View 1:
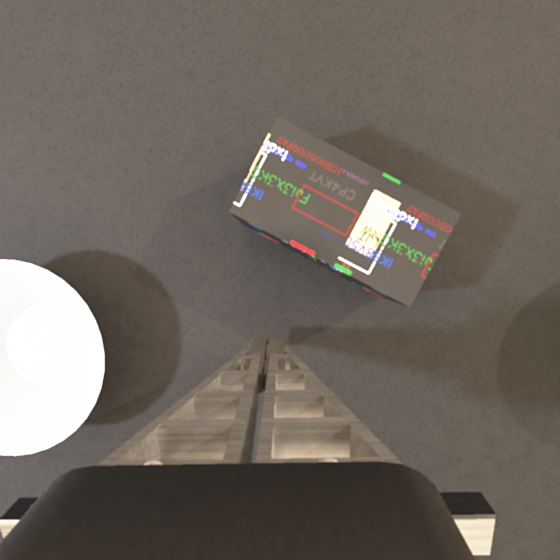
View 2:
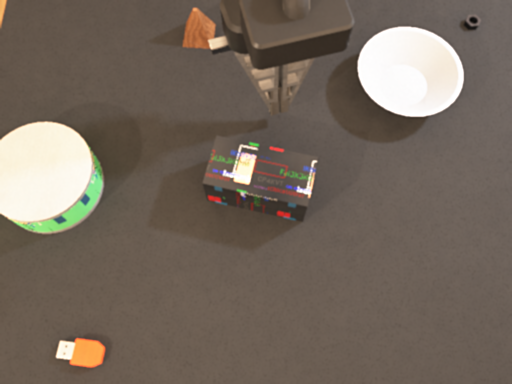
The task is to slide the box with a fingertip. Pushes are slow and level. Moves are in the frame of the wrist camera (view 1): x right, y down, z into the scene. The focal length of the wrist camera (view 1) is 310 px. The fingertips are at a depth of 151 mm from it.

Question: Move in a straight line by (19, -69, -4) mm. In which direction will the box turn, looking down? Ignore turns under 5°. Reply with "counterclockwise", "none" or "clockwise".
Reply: clockwise

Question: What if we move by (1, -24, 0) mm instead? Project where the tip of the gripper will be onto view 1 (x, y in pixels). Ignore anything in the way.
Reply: (270, 297)
